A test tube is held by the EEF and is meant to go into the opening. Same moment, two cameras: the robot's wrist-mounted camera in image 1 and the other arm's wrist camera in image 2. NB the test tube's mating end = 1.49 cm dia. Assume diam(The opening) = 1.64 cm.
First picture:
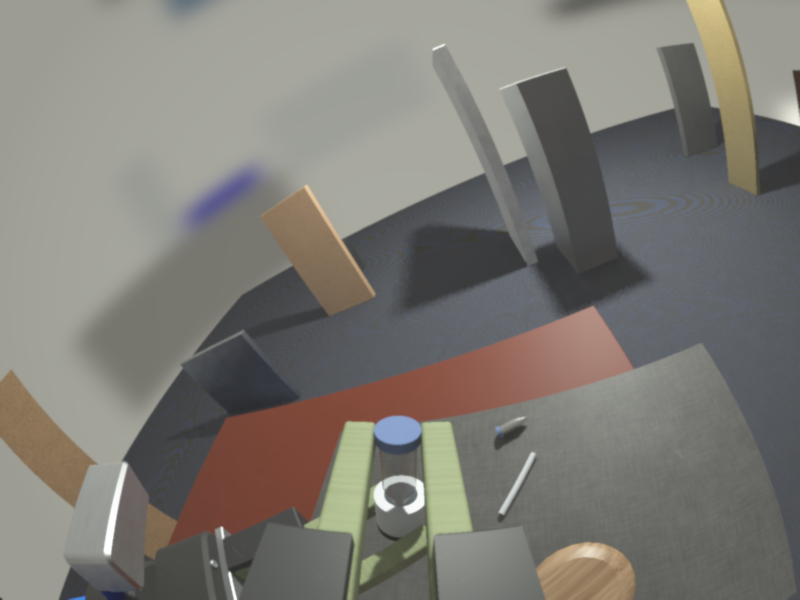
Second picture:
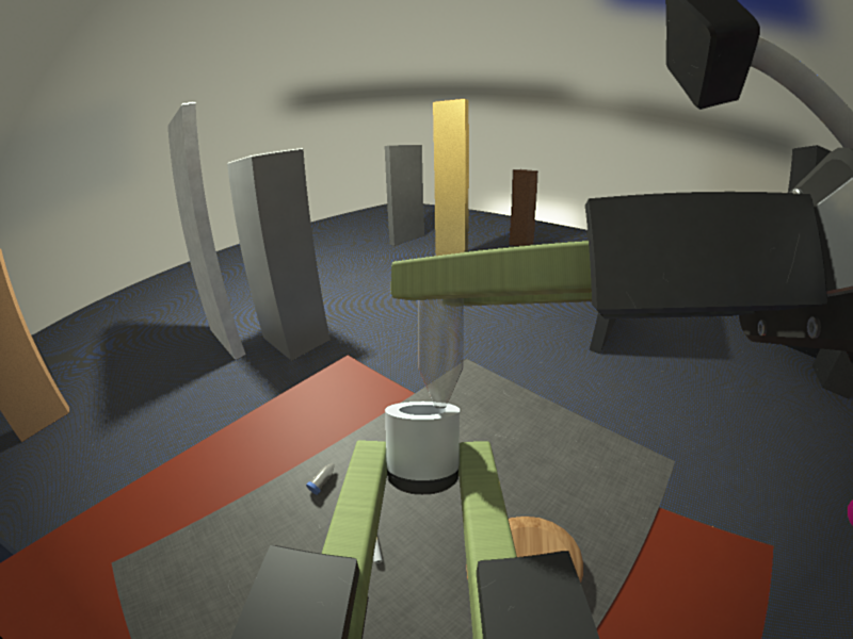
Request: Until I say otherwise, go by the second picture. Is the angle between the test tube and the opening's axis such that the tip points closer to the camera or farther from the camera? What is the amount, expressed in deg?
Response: 0°

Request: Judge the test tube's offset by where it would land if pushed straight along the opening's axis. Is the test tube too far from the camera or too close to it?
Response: Too close to the camera, by 4.0 mm.

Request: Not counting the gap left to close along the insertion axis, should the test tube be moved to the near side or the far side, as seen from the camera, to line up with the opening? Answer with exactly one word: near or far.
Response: far
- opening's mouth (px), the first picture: (400, 494)
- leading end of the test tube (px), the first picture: (399, 503)
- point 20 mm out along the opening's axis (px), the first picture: (400, 466)
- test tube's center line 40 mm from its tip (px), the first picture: (398, 441)
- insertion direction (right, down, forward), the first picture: [0.01, 0.97, 0.25]
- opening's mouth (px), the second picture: (422, 409)
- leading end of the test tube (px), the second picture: (440, 407)
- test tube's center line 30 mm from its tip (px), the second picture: (440, 317)
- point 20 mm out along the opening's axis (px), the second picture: (422, 352)
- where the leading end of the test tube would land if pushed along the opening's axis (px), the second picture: (440, 412)
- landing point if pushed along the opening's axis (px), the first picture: (400, 505)
